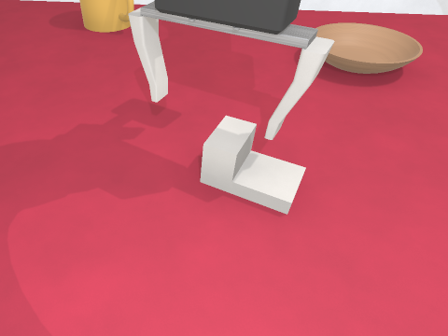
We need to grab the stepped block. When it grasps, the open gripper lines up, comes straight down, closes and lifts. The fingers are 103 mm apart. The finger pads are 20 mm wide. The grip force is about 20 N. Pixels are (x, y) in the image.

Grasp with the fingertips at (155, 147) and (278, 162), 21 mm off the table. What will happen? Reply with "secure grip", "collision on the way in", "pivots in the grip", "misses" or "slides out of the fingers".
secure grip
